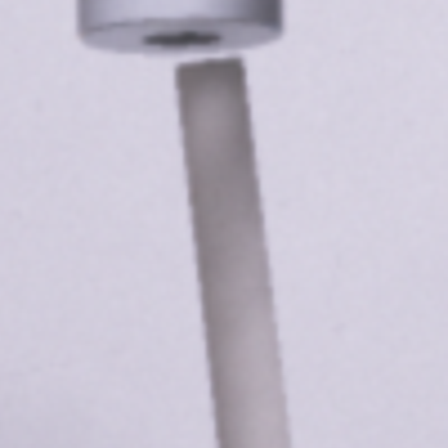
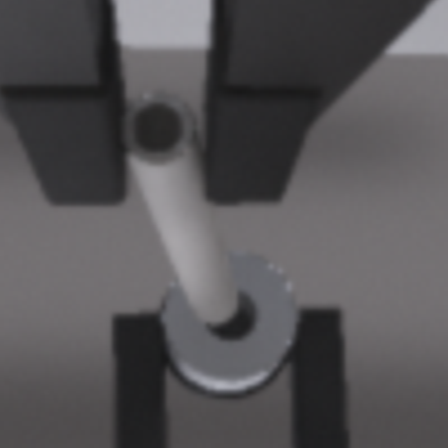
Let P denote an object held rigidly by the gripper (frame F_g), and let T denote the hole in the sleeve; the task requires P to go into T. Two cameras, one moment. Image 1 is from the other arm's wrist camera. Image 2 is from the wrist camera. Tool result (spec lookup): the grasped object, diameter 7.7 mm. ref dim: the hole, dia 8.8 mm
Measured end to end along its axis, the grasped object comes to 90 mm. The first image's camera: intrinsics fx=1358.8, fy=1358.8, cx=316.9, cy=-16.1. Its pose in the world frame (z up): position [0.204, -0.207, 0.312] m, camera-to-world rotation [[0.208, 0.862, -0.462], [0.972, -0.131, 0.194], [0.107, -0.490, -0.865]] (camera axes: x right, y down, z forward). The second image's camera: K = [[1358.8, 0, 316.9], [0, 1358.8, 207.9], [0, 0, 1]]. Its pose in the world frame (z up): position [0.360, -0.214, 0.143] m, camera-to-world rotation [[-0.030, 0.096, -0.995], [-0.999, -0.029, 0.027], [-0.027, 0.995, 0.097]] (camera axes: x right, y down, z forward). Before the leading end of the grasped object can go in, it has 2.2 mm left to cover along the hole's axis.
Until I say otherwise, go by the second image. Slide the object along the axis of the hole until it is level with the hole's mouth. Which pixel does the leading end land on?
[213, 302]
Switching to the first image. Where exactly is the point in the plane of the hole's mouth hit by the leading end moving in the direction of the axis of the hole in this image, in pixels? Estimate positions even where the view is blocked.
[208, 42]
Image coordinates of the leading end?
[208, 62]
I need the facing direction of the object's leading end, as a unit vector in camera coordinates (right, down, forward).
[-0.13, -0.98, 0.14]
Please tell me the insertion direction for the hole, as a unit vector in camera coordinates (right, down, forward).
[-0.04, -0.98, 0.20]
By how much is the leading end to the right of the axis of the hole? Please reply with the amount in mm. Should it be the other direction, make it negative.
+3
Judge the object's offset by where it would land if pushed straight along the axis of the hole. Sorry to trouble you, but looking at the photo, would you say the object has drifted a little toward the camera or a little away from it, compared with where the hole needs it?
away
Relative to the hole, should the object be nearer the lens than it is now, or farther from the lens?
Nearer
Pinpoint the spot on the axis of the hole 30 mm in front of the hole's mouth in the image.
[189, 330]
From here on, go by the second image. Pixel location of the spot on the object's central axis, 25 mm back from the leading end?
[203, 268]
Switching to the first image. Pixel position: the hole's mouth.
[181, 39]
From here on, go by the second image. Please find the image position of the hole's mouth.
[231, 315]
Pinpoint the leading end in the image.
[214, 300]
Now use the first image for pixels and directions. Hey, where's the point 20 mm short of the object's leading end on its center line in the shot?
[231, 249]
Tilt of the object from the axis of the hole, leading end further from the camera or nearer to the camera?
Nearer
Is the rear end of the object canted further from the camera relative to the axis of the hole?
Yes
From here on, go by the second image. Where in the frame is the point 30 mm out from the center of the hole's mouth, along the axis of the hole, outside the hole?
[240, 288]
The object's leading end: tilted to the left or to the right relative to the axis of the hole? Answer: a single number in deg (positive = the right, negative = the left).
+5
